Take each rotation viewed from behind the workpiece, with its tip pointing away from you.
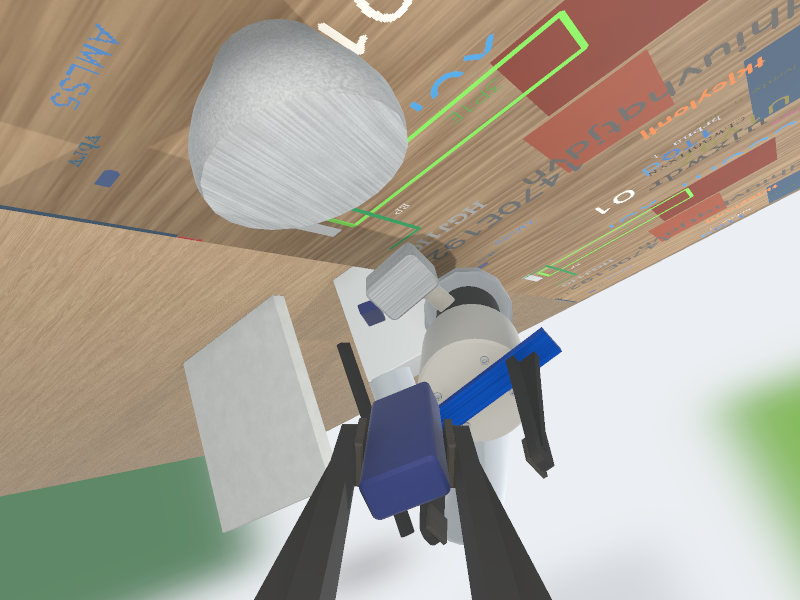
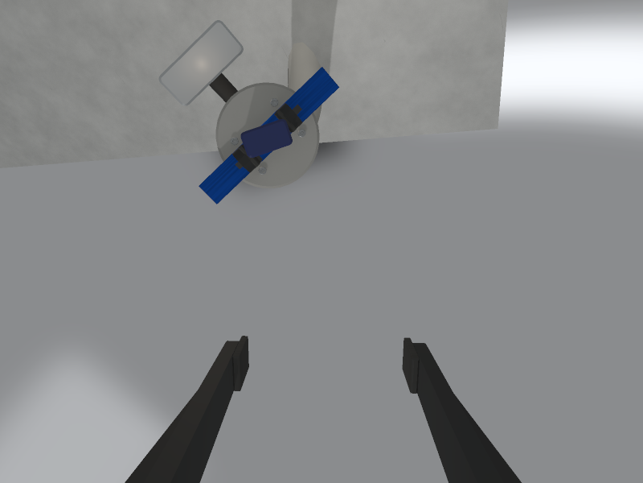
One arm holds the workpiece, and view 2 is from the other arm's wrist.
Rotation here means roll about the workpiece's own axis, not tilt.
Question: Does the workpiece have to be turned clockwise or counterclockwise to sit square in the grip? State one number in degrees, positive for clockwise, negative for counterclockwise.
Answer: 24.0

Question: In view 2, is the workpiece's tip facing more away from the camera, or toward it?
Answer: Toward
